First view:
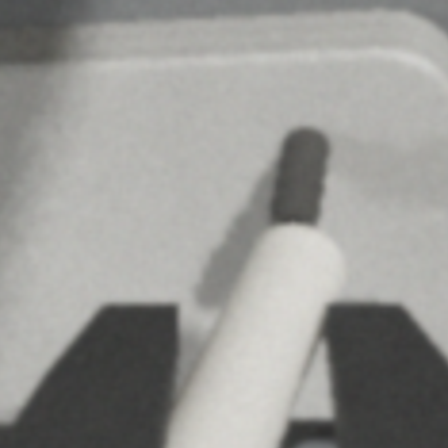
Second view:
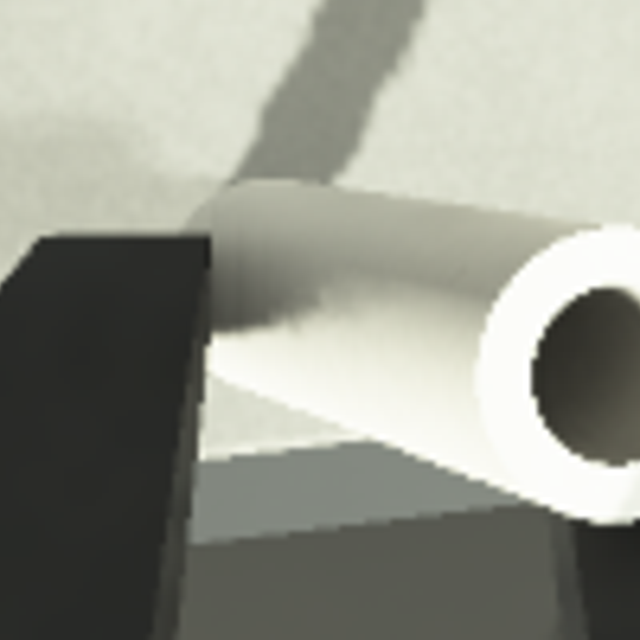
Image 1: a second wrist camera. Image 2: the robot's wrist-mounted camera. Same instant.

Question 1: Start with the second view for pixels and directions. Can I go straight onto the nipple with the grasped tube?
Not yet. Tilt the grasped tube's tail end 9 deg to the left, pivoting on its leading end. Move the grasped tube 1.3 mm to the right. Then push it straight on.
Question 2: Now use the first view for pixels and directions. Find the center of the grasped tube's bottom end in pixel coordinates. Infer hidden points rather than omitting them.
(298, 264)
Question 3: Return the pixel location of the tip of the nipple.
(292, 229)
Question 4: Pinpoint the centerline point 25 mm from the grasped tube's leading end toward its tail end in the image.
(222, 433)
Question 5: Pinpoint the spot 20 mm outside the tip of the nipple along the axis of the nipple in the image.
(270, 351)
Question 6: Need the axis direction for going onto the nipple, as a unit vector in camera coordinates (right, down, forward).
[0.11, -0.54, 0.84]
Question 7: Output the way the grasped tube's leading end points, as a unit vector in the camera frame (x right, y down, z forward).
[0.26, -0.53, 0.81]
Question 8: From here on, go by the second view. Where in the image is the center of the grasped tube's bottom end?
(267, 282)
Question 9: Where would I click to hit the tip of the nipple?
(282, 261)
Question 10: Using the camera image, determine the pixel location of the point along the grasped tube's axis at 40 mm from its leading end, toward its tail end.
(570, 362)
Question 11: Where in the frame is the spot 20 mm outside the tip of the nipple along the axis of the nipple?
(328, 298)
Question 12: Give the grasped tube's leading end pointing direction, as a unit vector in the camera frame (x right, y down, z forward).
[-0.28, -0.02, 0.96]
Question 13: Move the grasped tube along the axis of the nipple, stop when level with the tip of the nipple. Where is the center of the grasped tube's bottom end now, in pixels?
(254, 270)
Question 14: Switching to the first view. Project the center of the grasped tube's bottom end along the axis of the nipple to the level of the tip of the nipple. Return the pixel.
(305, 226)
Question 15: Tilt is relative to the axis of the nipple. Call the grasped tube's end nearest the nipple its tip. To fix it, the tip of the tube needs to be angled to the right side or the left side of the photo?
It needs to be angled to the left side.
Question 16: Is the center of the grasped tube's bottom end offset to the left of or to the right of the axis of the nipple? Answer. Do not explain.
right
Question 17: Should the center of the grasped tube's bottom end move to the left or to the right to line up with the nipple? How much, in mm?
left, 1.2 mm
